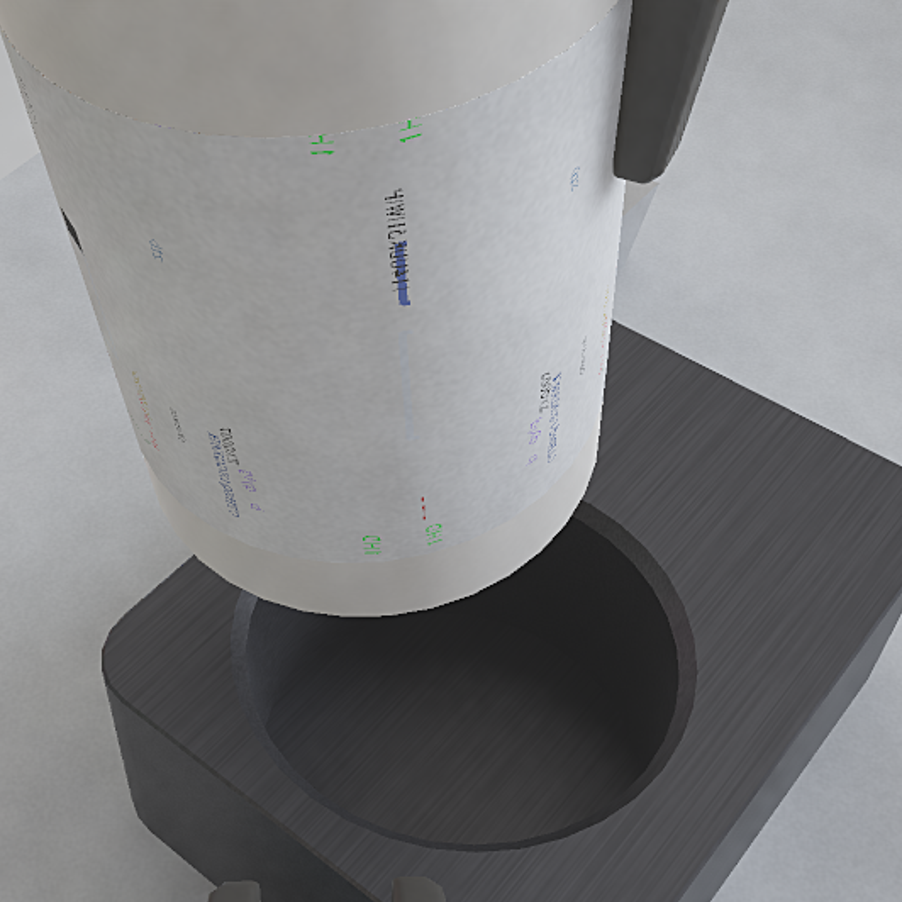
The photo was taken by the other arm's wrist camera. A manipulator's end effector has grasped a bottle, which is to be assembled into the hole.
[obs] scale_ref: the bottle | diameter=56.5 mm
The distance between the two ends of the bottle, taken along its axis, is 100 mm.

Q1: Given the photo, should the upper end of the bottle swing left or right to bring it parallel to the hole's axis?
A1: right

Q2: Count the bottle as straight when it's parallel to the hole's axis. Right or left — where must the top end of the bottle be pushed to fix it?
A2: It must be pushed to the right.

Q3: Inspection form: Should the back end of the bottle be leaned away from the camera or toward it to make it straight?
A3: The back end should be leaned 6° away from the camera.

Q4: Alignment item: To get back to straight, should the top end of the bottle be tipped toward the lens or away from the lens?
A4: The top end should be tipped 6° away from the lens.

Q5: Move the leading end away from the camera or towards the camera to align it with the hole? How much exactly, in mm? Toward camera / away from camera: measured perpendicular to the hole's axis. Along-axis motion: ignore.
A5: towards, 11.5 mm

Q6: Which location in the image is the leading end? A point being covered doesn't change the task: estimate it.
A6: [371, 432]

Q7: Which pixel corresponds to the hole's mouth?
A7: [461, 638]

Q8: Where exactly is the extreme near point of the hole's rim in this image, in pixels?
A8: [454, 835]

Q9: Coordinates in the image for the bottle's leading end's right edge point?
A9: [581, 435]

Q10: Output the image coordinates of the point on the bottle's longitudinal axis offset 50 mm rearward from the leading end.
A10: [335, 114]

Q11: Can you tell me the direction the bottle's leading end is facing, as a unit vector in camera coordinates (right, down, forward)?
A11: [0.09, 0.58, 0.81]

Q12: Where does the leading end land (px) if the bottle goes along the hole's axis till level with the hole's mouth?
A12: [368, 564]

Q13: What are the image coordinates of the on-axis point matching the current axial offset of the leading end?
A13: [476, 508]

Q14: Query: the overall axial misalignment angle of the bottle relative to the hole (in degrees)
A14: 7°
